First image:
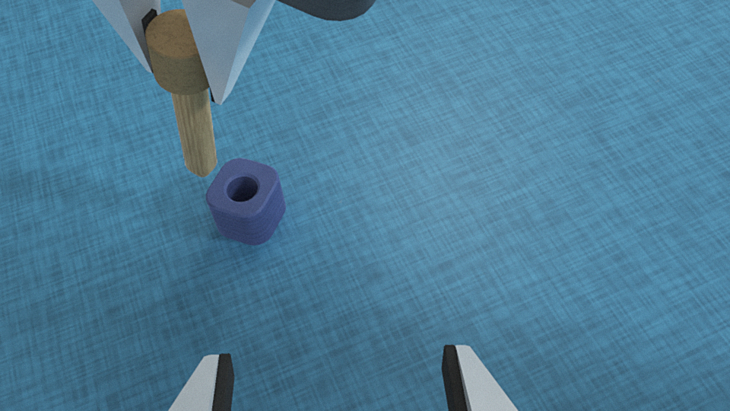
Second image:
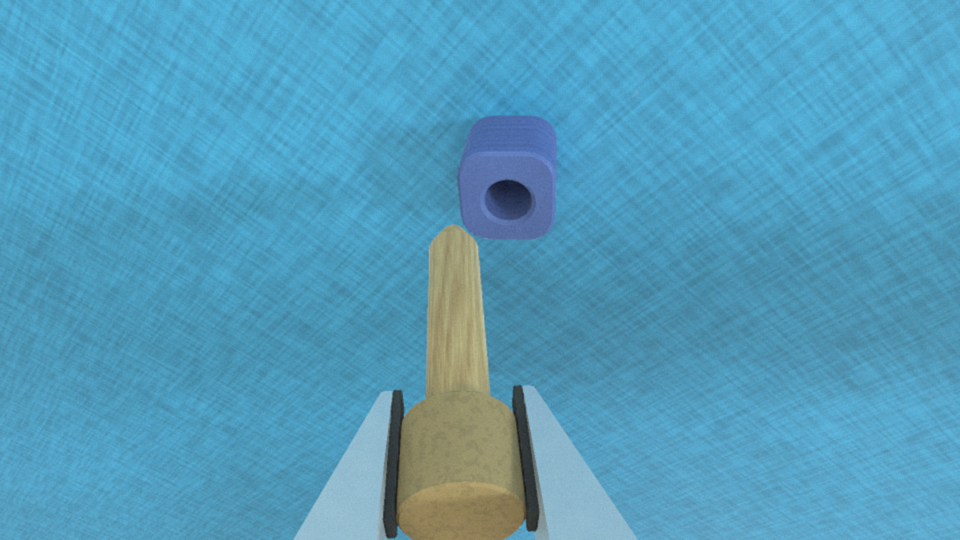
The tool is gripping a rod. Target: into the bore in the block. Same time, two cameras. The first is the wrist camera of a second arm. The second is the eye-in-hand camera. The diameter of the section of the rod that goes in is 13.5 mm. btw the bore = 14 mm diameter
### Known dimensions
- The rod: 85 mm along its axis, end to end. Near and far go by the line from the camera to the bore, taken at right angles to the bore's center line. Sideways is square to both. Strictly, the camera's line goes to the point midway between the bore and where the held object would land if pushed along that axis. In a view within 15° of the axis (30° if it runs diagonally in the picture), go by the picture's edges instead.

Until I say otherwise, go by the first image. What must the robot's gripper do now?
Swing the rod's tail end 7° to the left and 7° further from the camera, pivoting on its tip. Move the rod 13.6 mm to the right and 7.4 mm nearer to the camera. Then slide it straight in.
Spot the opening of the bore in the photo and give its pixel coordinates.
(241, 187)
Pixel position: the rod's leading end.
(202, 171)
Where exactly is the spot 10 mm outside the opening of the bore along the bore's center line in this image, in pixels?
(237, 174)
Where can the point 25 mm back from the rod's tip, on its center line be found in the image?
(197, 137)
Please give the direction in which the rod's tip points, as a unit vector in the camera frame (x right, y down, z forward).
[-0.11, 0.50, 0.86]
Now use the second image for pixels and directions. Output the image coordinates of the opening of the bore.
(507, 202)
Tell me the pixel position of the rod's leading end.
(453, 233)
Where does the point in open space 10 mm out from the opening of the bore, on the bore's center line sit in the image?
(504, 222)
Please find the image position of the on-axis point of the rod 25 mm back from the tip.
(454, 291)
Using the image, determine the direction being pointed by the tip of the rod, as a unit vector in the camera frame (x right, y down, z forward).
[-0.05, -0.63, 0.77]
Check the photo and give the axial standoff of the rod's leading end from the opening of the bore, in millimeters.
10.2
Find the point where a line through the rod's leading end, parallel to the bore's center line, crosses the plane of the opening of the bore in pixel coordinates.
(458, 213)
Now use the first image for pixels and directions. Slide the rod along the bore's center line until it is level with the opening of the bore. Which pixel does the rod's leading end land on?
(208, 185)
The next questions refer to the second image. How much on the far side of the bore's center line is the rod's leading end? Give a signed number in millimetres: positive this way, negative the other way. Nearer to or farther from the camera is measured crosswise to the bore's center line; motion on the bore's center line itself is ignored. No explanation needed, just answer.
7.2
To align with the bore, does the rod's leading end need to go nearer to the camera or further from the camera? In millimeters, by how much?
7.2 mm nearer
